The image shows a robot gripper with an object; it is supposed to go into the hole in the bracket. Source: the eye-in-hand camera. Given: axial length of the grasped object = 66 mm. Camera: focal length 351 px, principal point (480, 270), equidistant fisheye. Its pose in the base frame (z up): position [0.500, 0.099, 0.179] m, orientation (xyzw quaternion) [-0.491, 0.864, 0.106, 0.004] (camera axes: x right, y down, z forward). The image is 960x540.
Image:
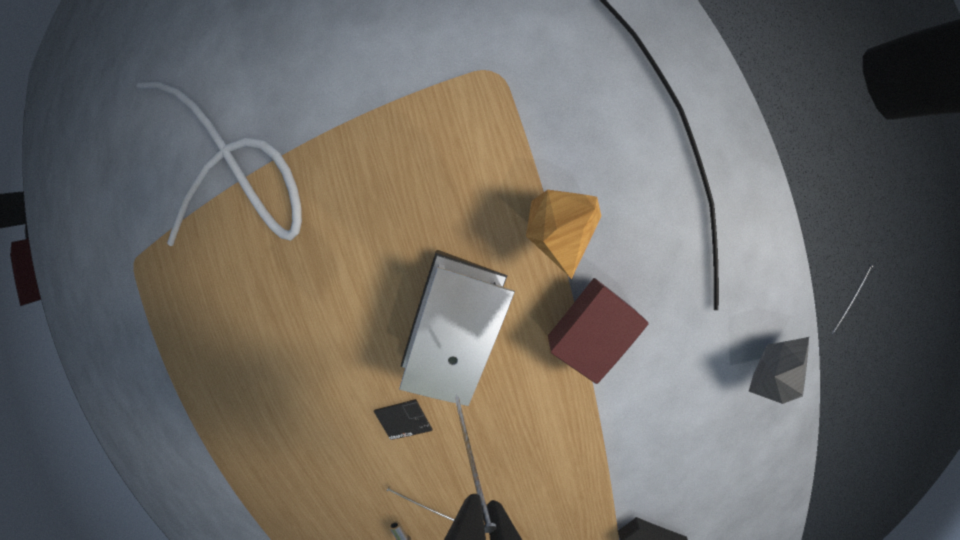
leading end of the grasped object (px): (456, 394)
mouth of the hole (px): (452, 360)
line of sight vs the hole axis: 30°
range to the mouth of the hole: 17.0 cm
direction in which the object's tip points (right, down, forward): [-0.19, -0.31, 0.93]
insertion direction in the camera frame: [-0.12, -0.26, 0.96]
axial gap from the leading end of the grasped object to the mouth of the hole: 24 mm
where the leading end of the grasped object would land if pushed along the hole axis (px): (453, 366)
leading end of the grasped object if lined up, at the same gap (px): (455, 388)
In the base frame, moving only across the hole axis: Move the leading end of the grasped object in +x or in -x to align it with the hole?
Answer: +x
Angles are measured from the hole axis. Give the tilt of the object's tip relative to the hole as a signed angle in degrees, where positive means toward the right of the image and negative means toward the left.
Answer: -4°
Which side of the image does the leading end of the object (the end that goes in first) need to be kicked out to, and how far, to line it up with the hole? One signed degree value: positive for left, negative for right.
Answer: -4°
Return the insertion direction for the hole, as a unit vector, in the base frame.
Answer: [0.19, 0.15, -0.97]
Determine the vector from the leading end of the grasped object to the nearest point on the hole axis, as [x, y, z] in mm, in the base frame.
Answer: [2.8, -1.5, 0.3]
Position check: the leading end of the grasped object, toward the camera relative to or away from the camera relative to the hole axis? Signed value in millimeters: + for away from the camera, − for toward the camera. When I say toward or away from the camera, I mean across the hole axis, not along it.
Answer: 3
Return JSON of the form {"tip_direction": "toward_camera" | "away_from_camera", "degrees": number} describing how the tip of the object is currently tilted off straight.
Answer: {"tip_direction": "toward_camera", "degrees": 3}
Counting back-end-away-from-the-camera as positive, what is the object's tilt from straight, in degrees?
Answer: 3 degrees
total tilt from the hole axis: 5°
